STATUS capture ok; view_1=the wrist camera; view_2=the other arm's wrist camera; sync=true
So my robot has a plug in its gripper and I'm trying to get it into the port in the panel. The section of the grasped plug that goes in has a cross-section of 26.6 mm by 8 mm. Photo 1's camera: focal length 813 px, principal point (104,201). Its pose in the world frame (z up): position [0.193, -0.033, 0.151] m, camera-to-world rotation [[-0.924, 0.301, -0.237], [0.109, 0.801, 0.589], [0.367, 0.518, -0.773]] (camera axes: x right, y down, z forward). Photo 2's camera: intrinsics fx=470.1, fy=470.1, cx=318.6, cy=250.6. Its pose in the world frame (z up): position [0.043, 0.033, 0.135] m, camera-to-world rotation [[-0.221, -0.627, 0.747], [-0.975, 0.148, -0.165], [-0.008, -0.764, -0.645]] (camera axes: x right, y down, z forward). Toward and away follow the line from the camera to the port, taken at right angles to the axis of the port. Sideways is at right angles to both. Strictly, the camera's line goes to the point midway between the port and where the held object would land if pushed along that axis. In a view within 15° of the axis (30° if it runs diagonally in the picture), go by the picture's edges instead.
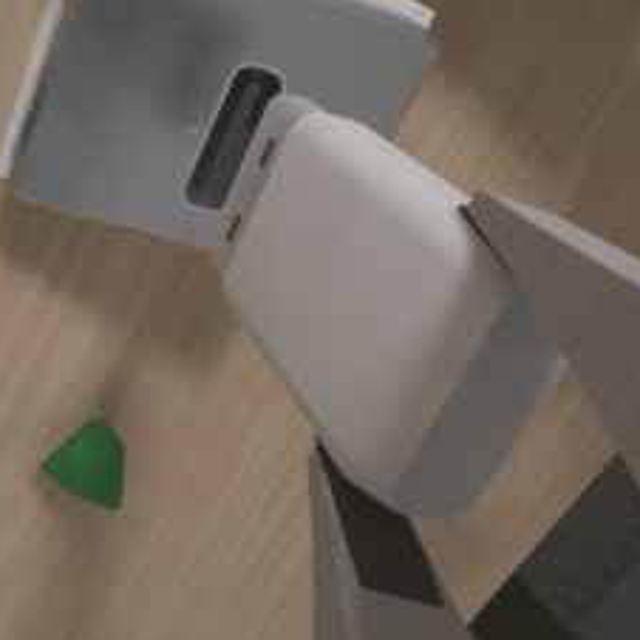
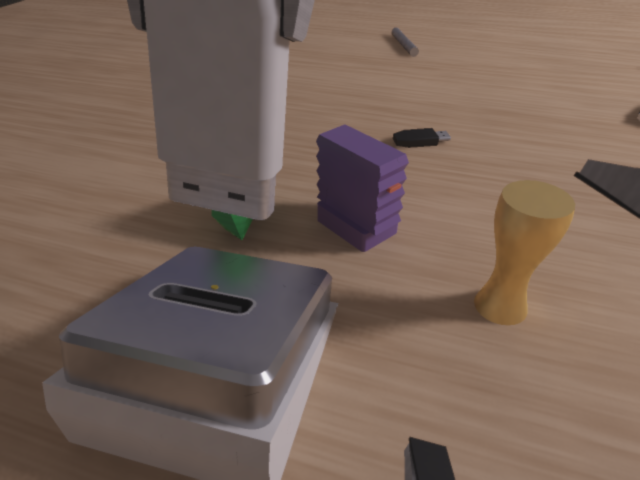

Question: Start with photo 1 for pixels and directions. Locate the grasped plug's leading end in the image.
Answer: (259,181)
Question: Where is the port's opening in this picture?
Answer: (231,141)
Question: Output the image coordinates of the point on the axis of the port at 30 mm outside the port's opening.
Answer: (272,223)
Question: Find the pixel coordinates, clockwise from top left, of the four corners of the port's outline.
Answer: (240,61), (286,77), (222,213), (179,200)
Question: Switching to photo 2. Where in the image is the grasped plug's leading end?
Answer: (221,204)
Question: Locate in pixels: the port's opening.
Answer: (202,298)
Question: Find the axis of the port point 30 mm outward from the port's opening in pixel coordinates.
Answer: (201,188)
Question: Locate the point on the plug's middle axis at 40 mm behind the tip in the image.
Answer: (218,29)
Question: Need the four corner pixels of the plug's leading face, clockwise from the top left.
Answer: (164,199), (181,187), (276,208), (265,222)
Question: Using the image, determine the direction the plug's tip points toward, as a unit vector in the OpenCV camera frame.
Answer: [-0.10, 0.84, 0.53]
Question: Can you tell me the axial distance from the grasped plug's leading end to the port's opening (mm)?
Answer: 26 mm
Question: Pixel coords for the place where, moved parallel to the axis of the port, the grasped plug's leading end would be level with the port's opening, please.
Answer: (220,296)
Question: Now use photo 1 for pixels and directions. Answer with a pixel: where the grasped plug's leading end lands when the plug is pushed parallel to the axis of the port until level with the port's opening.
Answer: (225,116)
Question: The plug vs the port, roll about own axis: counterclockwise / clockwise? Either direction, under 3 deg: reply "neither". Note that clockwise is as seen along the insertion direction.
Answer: neither
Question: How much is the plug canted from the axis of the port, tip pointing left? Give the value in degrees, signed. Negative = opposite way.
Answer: +10
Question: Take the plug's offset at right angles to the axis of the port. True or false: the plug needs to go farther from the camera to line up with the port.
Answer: True
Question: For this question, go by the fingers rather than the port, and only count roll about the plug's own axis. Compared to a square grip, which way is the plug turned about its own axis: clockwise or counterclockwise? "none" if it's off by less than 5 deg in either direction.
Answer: none
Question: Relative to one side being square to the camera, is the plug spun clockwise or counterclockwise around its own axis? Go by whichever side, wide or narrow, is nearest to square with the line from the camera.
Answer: Counterclockwise
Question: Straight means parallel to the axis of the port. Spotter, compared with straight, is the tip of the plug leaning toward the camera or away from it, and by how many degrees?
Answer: Toward the camera, 5°
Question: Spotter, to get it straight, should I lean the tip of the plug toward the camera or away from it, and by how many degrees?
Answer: Away from the camera, 5°
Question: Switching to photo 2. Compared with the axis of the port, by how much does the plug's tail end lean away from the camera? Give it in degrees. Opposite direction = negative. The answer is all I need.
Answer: -11
